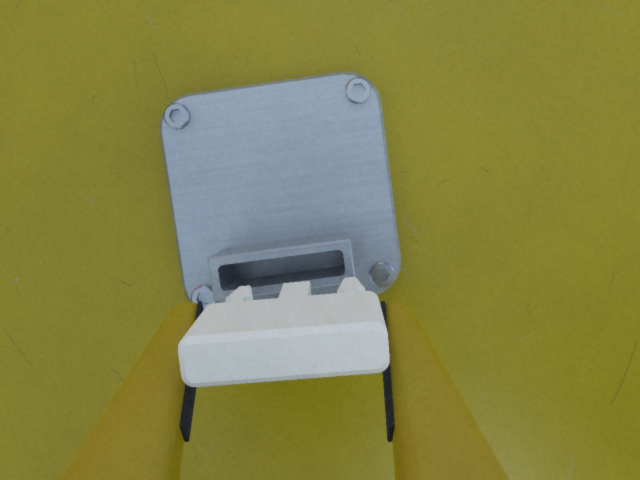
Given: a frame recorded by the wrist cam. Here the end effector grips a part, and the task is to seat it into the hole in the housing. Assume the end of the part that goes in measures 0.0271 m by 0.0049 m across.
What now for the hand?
Tilt the part's back end 4° toward the top of the picture, pivoting on its leading end. Turn it 3° counterclockwise, as seen from its back end. Shift the part 4.3 mm left and 3.3 mm toward the top of the picture. Then slide it straight in.
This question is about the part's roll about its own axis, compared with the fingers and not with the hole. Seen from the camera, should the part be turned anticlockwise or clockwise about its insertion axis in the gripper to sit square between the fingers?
Clockwise
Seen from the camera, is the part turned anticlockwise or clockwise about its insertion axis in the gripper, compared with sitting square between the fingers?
Anticlockwise
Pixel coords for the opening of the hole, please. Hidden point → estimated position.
(281, 270)
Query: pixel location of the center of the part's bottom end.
(298, 293)
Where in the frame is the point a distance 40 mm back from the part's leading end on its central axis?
(283, 356)
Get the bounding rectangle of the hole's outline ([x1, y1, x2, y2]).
[217, 249, 346, 291]
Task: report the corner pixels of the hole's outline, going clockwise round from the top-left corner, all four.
(217, 265), (342, 249), (346, 275), (221, 291)
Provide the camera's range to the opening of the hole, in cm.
15.0 cm
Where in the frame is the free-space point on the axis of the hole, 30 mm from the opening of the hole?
(267, 290)
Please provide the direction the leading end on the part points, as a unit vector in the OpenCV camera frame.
[0.02, -0.15, 0.99]
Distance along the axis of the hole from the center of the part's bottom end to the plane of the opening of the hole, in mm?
Can't tell exactly from nearly end-on: probably 0 to 14 mm. A look from the side would help.
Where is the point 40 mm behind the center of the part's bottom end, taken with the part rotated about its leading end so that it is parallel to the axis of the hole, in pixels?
(282, 335)
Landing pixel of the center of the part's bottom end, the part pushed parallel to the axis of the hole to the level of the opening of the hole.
(301, 285)
